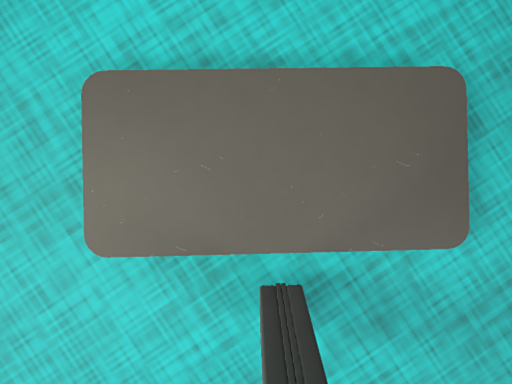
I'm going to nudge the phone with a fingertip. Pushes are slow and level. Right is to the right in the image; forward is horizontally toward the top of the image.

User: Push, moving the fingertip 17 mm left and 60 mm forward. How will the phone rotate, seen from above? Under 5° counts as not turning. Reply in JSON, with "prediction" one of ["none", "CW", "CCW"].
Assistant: {"prediction": "CW"}

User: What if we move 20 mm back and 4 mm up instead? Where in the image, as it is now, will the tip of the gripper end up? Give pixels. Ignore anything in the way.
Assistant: (280, 360)

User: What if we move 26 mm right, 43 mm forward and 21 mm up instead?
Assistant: (369, 195)

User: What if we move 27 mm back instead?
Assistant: (279, 368)
